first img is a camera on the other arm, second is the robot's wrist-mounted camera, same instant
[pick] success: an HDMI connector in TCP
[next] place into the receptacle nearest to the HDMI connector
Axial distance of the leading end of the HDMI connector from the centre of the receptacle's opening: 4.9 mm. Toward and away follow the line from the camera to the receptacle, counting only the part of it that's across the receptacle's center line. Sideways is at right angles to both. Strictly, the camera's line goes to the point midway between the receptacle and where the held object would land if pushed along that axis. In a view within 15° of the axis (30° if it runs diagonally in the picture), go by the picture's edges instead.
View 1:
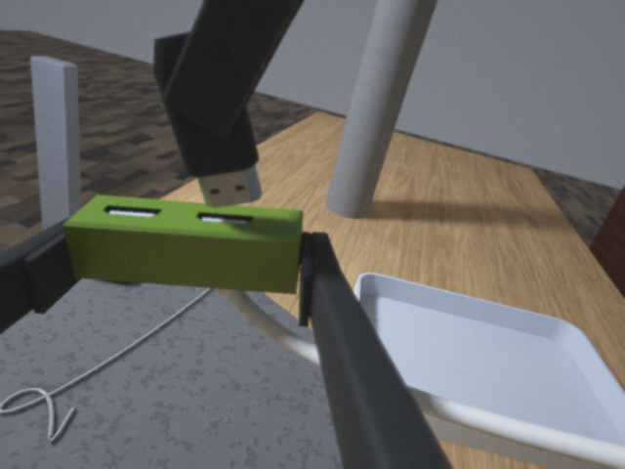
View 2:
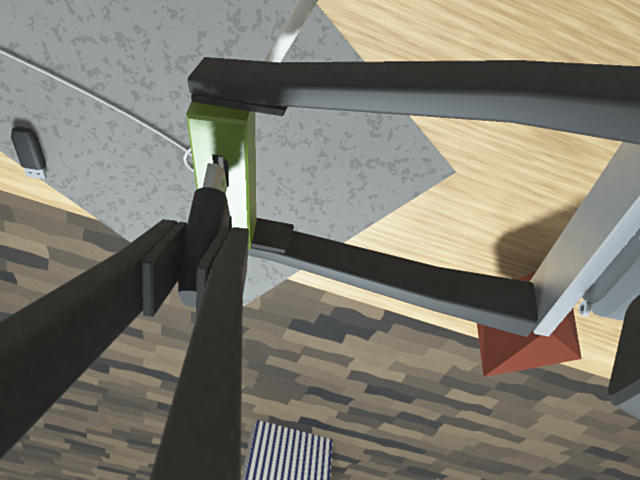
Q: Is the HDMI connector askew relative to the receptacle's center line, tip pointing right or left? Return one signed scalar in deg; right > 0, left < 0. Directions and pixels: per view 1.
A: 13
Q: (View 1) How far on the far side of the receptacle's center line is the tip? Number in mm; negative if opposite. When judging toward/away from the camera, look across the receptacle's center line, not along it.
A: -1
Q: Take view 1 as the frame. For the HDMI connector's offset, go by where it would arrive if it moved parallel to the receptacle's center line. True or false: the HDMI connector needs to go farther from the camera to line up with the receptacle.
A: True
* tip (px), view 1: (233,201)
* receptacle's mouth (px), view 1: (224,218)
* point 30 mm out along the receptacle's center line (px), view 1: (219,96)
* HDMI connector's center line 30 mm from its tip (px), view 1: (197,76)
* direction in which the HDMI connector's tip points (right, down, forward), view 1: [0.17, 0.86, 0.48]
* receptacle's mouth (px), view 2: (221,173)
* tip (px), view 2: (218,177)
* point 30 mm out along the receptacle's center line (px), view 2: (198,247)
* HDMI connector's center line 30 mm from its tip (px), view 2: (199,269)
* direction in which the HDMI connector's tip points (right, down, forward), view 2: [0.06, -0.88, 0.47]
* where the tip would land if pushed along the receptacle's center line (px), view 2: (221,166)
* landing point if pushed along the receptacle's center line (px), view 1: (234,219)
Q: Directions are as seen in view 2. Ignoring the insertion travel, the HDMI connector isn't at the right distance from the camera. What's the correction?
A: Move it farther from the camera.
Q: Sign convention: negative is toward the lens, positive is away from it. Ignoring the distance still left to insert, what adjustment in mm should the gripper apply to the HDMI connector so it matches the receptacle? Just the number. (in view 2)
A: 3
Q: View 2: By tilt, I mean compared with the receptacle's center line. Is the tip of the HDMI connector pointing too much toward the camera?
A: Yes
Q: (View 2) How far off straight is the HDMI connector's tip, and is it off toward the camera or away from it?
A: 13°, toward the camera
